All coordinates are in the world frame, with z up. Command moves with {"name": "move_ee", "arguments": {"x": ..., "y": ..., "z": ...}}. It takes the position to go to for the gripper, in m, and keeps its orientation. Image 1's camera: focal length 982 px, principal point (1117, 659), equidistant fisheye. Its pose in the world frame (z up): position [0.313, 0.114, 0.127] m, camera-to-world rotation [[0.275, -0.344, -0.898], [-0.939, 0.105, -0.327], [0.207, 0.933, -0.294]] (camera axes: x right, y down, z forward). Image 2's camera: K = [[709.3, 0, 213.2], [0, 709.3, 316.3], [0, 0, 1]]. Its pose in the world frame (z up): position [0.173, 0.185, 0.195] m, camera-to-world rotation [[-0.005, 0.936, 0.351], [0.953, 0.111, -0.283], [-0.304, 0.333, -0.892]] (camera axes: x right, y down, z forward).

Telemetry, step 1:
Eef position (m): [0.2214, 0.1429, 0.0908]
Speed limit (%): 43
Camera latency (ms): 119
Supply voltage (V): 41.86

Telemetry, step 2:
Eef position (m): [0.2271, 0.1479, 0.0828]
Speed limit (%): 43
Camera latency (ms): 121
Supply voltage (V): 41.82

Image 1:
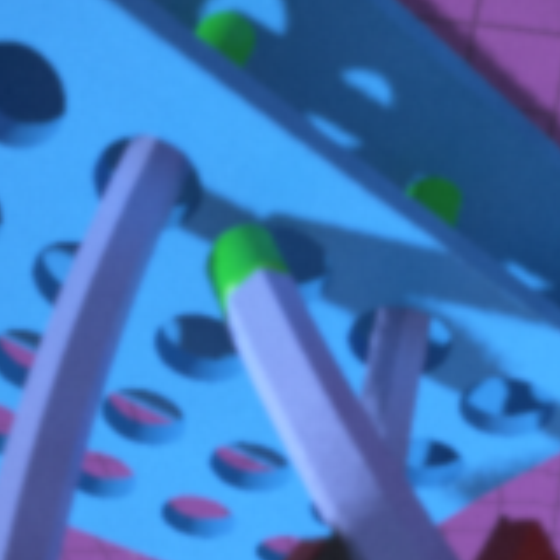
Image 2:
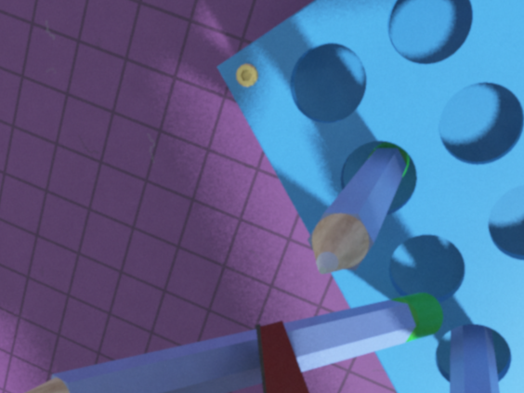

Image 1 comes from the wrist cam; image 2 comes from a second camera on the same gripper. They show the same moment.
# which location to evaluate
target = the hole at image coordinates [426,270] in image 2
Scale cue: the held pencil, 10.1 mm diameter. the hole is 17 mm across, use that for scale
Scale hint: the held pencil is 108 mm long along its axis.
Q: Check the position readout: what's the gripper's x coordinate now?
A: 0.2271 m
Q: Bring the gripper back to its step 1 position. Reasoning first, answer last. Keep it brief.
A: Now at [0.2271, 0.1479, 0.0828]
Move by [-0.0057, -0.0050, 0.0080]
x: 0.2271 - 0.0057 = 0.2214
y: 0.1479 - 0.0050 = 0.1429
z: 0.0828 + 0.0080 = 0.0908
So: {"name": "move_ee", "arguments": {"x": 0.2214, "y": 0.1429, "z": 0.0908}}
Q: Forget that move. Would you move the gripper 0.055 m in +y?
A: {"name": "move_ee", "arguments": {"x": 0.2271, "y": 0.2029, "z": 0.0828}}
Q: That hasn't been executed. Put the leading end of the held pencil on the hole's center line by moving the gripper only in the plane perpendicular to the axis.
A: {"name": "move_ee", "arguments": {"x": 0.2182, "y": 0.1467, "z": 0.0828}}
